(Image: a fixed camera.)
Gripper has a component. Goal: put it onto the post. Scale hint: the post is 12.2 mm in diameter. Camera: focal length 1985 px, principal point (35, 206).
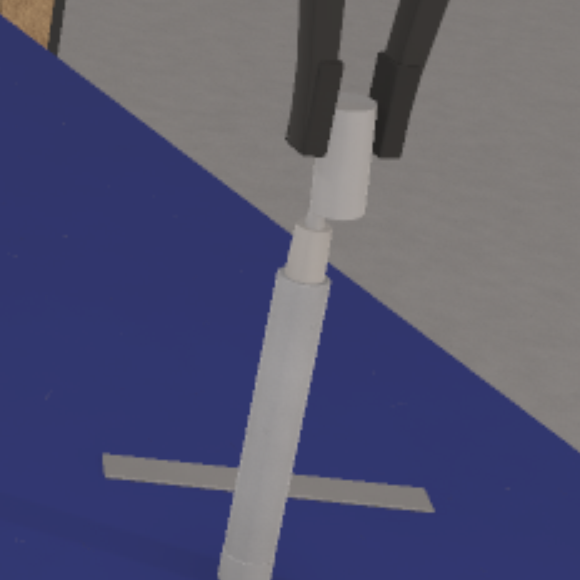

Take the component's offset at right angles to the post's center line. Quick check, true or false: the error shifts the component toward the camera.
True
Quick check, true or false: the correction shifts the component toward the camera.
False
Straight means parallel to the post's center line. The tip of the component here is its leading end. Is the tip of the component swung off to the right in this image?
Yes.
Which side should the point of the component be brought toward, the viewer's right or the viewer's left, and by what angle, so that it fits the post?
The viewer's left, 5°
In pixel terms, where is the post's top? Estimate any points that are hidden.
(321, 191)
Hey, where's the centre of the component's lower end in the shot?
(337, 210)
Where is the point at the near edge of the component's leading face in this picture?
(335, 220)
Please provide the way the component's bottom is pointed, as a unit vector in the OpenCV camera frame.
[-0.04, 0.92, 0.38]
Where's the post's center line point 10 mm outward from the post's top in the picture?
(327, 160)
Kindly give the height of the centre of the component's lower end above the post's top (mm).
0.9 mm
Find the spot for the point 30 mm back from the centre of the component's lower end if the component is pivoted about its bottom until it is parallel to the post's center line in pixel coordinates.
(356, 113)
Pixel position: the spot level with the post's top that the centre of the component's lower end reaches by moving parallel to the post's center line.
(336, 213)
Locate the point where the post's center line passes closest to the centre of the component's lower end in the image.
(321, 189)
